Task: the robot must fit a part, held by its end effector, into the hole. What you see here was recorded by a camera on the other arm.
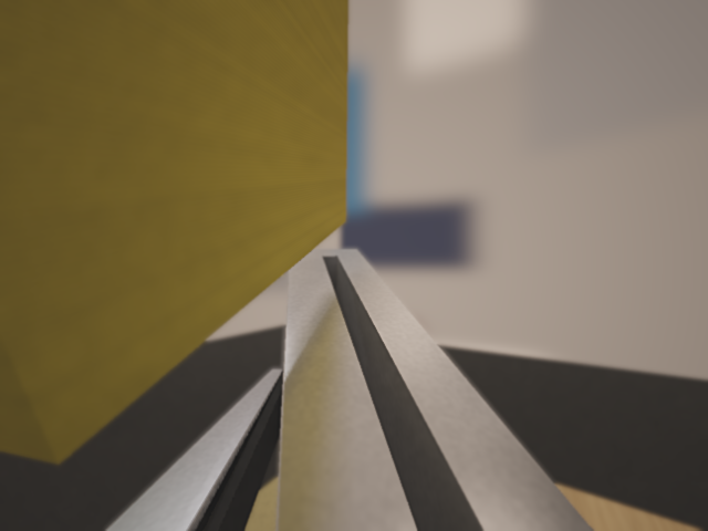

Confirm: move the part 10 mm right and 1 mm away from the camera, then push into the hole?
Not yet. Roll the part 22 degrees counterclockwise, as seen from its rear end. Then make that move, and push it straight in.
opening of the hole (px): (353, 308)
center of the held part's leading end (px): (293, 256)
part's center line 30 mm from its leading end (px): (281, 19)
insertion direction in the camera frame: [-0.05, 0.95, 0.31]
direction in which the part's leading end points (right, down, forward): [-0.02, 0.95, 0.32]
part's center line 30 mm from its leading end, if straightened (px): (288, 21)
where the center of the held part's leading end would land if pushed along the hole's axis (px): (295, 311)
